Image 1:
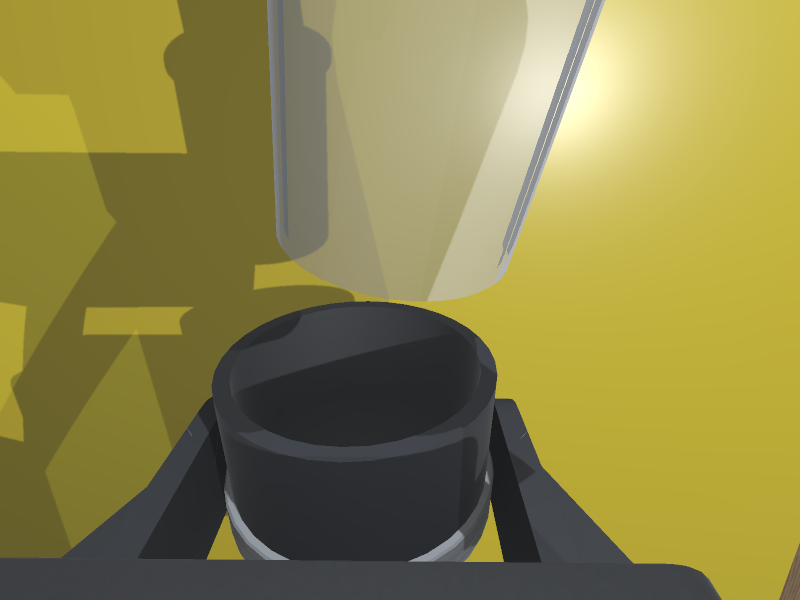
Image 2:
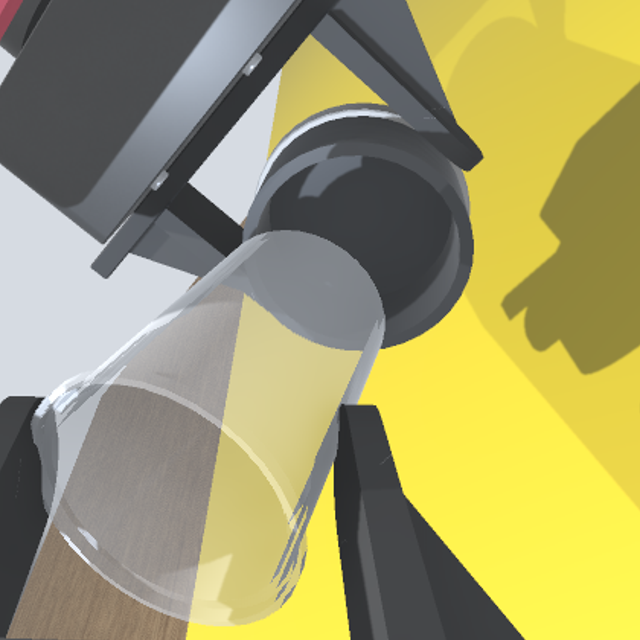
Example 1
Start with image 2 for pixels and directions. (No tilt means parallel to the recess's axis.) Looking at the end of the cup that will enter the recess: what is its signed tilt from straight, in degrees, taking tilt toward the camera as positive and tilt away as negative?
2°
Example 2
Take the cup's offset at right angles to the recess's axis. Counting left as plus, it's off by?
9.6 mm
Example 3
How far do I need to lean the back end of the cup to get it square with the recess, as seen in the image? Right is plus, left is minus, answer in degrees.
13°
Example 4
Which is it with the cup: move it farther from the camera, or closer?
Move it closer to the camera, 2.2 mm.
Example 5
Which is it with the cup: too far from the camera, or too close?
Too far from the camera, 2.2 mm.
